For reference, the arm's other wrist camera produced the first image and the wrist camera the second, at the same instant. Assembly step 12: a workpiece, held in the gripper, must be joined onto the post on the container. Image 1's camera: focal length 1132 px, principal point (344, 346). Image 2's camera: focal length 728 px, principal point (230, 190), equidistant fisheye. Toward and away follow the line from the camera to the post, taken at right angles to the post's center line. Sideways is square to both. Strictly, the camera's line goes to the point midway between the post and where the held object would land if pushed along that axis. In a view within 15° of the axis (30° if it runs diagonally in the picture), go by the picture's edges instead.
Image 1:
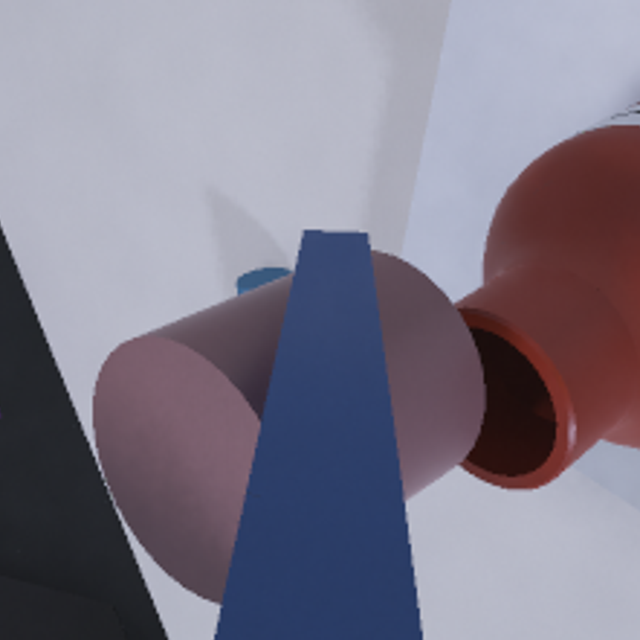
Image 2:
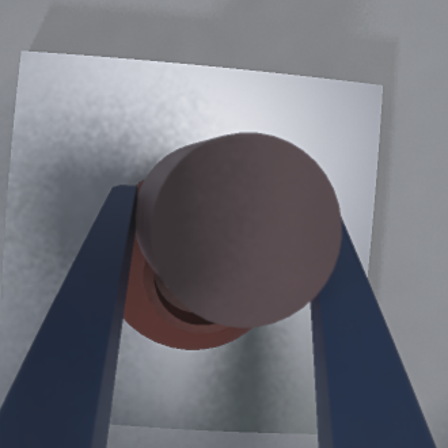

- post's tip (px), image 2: (203, 277)
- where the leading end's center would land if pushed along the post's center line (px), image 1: (407, 351)
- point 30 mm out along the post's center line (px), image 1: (308, 534)
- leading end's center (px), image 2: (210, 218)

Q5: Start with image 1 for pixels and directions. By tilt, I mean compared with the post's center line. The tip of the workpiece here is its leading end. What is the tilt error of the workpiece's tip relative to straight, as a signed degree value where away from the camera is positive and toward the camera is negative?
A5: +5°
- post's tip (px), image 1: (485, 402)
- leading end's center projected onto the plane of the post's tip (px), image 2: (208, 217)
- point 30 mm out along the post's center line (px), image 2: (217, 303)

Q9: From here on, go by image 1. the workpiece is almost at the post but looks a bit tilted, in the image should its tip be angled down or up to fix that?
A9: its tip should be angled up.
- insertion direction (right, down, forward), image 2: [-0.11, -0.01, 0.99]

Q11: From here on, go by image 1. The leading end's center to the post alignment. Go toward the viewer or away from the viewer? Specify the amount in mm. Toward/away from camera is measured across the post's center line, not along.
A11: toward, 6 mm
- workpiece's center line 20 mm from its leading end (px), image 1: (267, 430)
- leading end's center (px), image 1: (384, 366)
